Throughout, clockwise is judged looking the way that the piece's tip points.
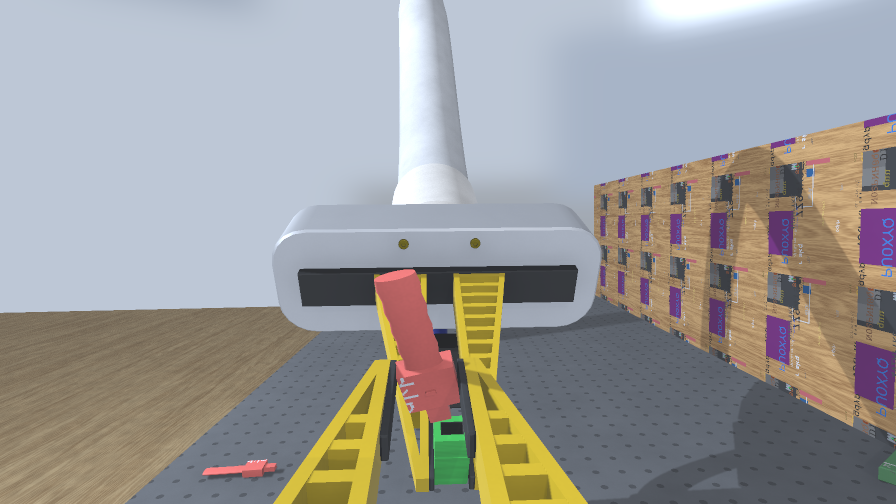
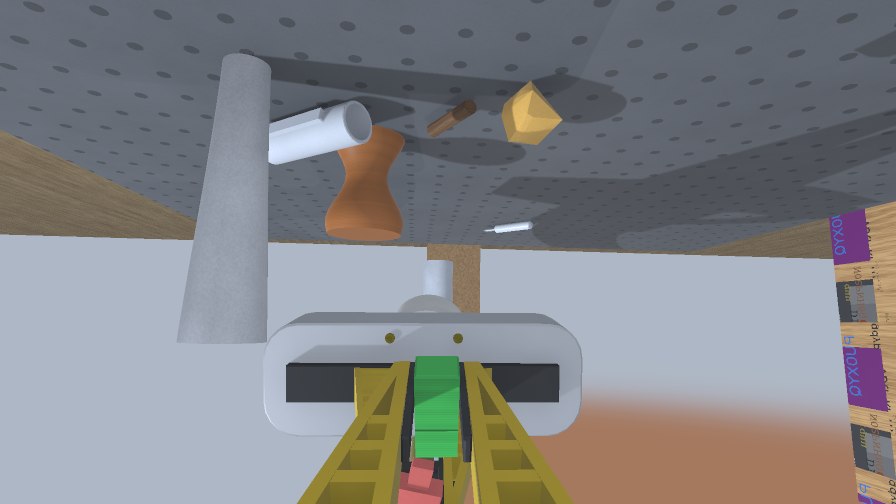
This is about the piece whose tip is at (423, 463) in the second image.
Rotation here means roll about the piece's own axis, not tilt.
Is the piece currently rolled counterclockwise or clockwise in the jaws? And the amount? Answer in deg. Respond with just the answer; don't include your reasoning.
counterclockwise, 4 degrees
